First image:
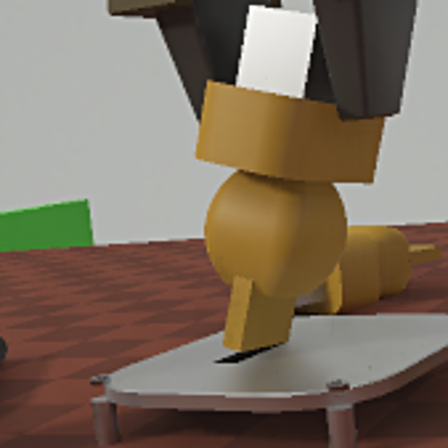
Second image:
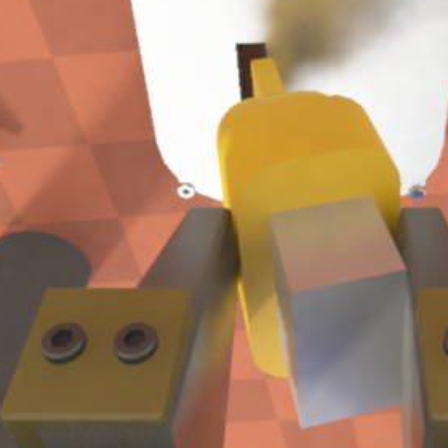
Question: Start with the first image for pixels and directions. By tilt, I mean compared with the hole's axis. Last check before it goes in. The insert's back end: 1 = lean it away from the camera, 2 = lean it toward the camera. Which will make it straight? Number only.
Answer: 1
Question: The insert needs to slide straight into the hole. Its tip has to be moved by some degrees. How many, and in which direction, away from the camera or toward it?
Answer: 3 degrees, toward the camera.
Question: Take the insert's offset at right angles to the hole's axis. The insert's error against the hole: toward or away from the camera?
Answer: Toward
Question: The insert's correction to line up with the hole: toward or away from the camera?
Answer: Away
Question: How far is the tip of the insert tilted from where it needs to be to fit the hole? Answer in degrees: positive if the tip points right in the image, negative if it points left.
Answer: -16°
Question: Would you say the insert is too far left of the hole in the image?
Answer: No
